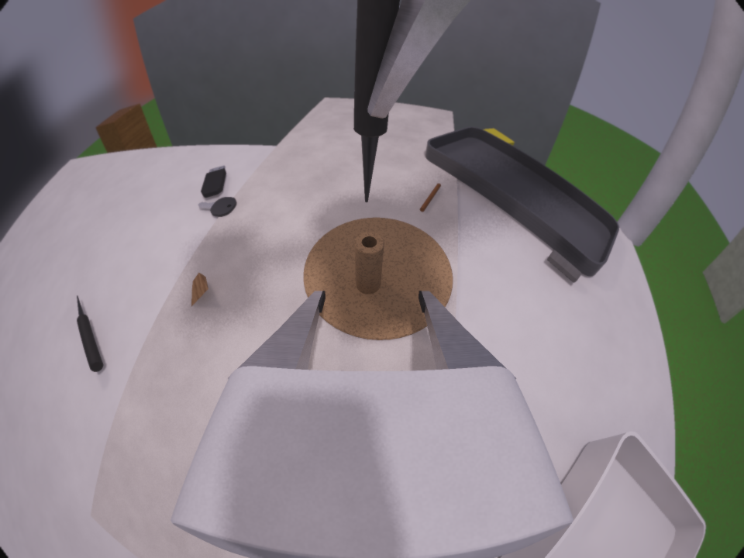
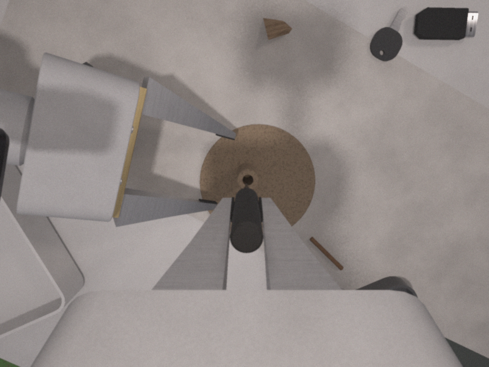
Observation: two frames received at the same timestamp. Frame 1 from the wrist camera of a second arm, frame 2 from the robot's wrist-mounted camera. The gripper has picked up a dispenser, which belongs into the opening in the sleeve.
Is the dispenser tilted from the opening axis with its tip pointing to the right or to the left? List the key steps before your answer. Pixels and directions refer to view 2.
Tip at [246, 184]
50 mm back along its center line: [246, 206]
If it were straight, that would be at [249, 204]
The difference has a component of 3.0 px to the left
At about 2.01 px/mm, that's 3.0 / 2.01 = 1.5 mm
Its rear end leans asin(1.5 / 50) = 2° that way, so its tip points to the right
So: right

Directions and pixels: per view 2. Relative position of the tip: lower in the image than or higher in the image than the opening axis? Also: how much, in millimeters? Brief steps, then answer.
Tip at [246, 184], opening at [247, 180]
Gap along the axis ≈ 29.9 mm
Pushed straight in, it lands at [245, 176]
Its miss has a component of 3.3 px toward the top of the picture
Scale that way ≈ 1.32 px/mm
Offset = 3.3 / 1.32 = 2.5 mm
So: 2.5 mm higher

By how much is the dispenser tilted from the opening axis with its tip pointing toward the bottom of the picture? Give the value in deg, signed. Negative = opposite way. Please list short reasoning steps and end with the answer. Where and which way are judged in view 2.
Tip at [246, 184]
50 mm back along its center line: [246, 206]
If it were straight, that would be at [249, 204]
The difference has a component of 1.9 px toward the bottom of the picture
At about 1.95 px/mm, that's 1.9 / 1.95 = 1.0 mm
Its rear end leans asin(1.0 / 50) = 1° that way, so its tip points toward the top of the picture
So: -1

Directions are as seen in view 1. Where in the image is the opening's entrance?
[369, 242]

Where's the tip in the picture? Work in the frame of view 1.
[366, 201]

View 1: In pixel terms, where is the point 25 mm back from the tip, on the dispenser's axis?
[368, 154]

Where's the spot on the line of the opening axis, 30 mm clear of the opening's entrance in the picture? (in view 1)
[370, 198]

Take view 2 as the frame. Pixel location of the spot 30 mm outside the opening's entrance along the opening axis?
[249, 188]

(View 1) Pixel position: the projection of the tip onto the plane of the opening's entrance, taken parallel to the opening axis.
[365, 245]

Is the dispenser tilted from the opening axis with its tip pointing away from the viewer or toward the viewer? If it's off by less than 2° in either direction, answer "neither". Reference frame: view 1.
neither
